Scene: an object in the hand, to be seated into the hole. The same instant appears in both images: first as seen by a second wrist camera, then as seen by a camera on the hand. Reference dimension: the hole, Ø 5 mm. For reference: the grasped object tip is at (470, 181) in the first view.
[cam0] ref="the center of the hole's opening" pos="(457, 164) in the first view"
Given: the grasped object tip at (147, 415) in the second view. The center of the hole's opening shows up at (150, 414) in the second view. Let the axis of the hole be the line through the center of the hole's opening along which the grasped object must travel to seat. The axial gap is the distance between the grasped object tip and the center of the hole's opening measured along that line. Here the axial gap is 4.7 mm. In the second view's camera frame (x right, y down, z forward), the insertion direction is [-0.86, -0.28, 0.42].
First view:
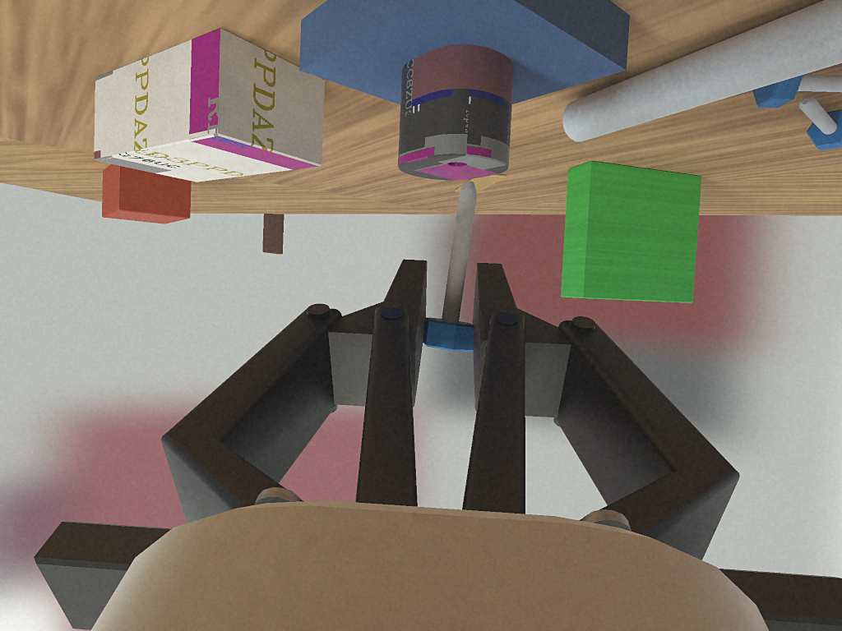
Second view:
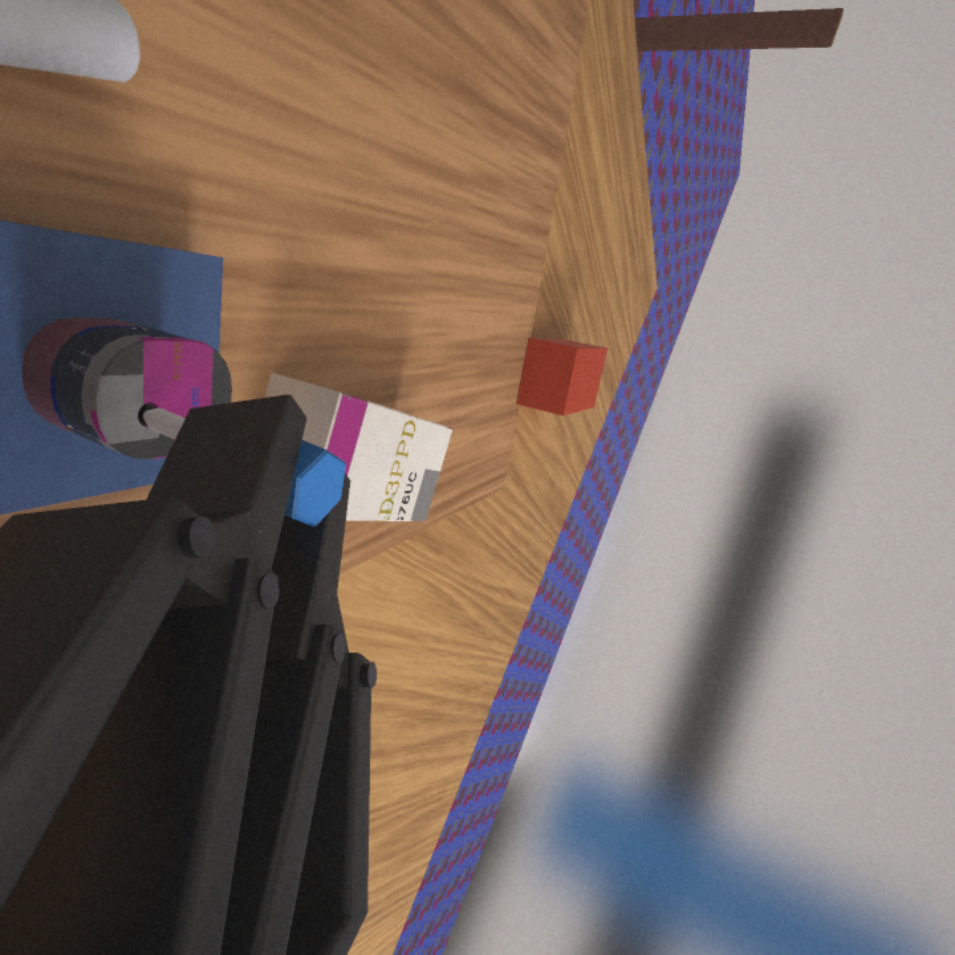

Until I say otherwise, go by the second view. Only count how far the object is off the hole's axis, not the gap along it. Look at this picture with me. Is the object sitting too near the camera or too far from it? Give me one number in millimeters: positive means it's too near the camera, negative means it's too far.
+4 mm
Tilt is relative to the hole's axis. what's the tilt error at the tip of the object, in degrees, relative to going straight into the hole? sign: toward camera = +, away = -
+5°
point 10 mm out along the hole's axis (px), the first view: (455, 203)
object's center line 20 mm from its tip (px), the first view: (459, 259)
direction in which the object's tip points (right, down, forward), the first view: [0.14, -0.99, -0.05]
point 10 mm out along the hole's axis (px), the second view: (182, 426)
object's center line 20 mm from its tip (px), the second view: (222, 447)
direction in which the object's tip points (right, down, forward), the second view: [-0.88, -0.33, 0.34]
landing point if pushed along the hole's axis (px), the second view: (132, 409)
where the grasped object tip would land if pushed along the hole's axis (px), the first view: (471, 163)
